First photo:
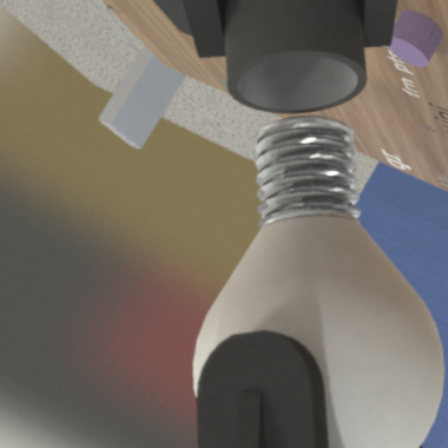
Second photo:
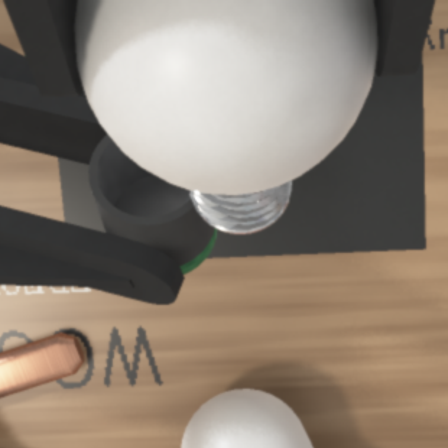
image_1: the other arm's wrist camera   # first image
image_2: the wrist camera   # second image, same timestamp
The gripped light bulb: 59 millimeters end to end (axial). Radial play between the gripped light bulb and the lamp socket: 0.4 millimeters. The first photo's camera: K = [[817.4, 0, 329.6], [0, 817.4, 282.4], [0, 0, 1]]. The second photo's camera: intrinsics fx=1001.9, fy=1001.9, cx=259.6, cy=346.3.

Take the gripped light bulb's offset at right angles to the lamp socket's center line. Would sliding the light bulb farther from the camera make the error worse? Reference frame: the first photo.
Yes
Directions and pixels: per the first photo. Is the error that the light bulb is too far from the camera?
Yes
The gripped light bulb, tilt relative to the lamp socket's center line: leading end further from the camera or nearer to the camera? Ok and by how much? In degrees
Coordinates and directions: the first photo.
1.0° further
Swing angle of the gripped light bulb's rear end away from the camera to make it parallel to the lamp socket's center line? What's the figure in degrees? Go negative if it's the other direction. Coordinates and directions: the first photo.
+1.0
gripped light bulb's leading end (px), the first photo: (304, 134)
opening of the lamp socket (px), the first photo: (297, 84)
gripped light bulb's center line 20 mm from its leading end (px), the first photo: (311, 250)
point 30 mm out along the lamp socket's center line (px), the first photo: (311, 282)
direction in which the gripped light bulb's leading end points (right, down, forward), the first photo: [-0.06, -0.97, 0.22]
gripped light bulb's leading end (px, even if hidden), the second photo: (241, 191)
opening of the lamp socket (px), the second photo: (149, 170)
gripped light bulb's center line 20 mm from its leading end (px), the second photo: (235, 125)
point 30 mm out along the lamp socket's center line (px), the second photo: (125, 62)
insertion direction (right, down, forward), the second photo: [0.01, 0.34, 0.94]
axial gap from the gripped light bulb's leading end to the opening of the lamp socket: 1 mm
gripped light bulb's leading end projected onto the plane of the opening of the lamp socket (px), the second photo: (241, 194)
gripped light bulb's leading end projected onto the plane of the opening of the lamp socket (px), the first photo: (304, 127)
